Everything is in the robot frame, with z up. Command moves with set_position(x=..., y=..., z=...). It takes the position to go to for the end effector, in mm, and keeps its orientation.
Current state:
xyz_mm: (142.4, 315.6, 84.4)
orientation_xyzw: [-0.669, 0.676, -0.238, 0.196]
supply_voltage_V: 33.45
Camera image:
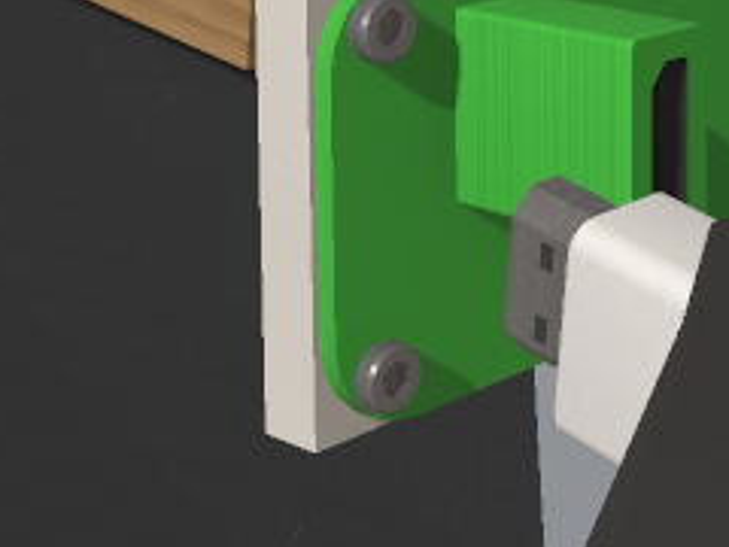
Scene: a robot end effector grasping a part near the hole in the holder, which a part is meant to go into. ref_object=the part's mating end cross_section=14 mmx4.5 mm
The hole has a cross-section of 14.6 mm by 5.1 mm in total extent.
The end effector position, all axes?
(142.4, 315.6, 84.4)
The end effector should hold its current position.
set_position(x=142.4, y=315.6, z=84.4)
